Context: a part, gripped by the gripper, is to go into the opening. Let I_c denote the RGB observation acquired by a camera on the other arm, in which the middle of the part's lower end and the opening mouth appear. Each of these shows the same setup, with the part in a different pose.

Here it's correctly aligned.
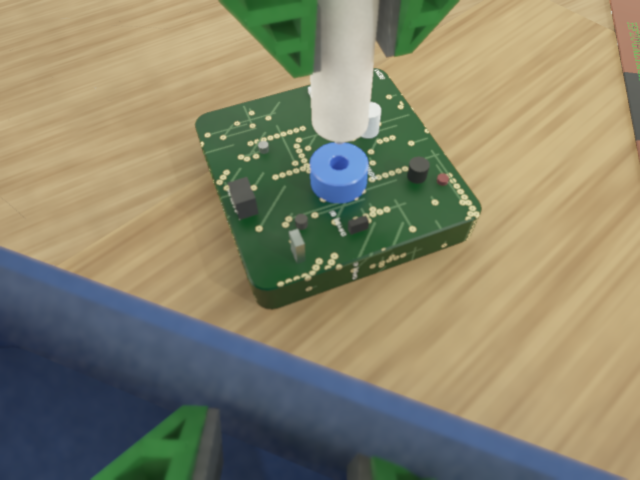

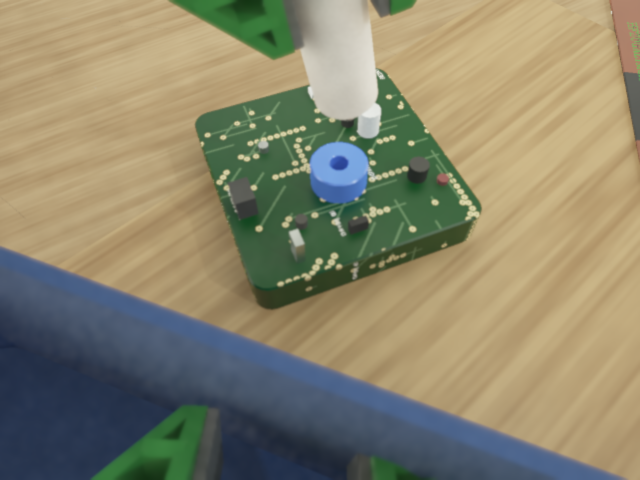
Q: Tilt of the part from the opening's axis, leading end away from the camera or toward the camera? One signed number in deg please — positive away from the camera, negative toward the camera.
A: 6
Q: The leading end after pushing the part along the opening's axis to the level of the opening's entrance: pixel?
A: (346, 178)
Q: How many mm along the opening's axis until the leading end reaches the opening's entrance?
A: 23.8 mm
